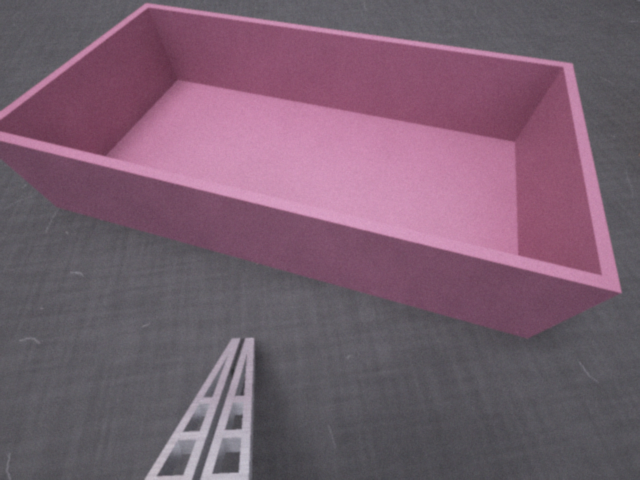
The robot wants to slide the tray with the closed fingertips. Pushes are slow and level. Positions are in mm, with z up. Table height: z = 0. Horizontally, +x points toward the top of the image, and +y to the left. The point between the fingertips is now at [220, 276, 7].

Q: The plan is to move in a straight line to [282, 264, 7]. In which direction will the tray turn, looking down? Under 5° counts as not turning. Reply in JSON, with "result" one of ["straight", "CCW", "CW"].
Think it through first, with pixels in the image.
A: The push goes from [243, 343] to [288, 206].
In the image, it goes mostly up.
The center of mass is at [301, 151]. Projected to the push's height, it's at [302, 163].
The push's line passes through the center of mass.
Pushing up, through the center of mass, slides it with almost no turn.
Answer: {"result": "straight"}

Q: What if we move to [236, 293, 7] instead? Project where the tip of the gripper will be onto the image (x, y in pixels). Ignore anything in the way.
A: [205, 300]
